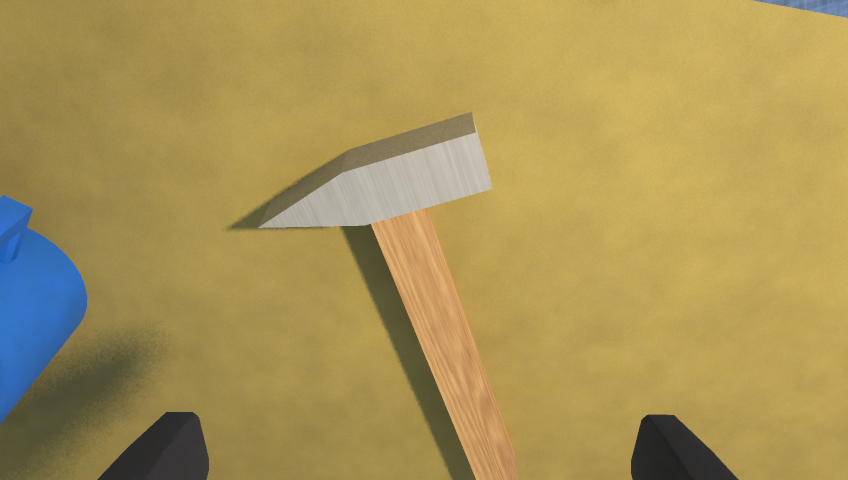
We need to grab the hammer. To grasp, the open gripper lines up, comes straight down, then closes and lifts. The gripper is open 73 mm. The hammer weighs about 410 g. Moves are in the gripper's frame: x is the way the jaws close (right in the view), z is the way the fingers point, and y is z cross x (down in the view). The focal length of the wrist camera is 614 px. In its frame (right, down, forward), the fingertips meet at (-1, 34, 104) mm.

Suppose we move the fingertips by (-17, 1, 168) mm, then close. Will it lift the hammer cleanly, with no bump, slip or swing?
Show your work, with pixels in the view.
Open fingertips: (291, 118) and (470, 120)
Their height above the table: 7 mm
Way in: a finger hits the hammer at (473, 148).
Answer: No

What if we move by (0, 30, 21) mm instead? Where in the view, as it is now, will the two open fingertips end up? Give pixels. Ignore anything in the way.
(256, 460) and (583, 462)

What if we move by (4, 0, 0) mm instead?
(224, 438) and (656, 440)

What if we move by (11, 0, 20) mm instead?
(289, 361) and (660, 363)
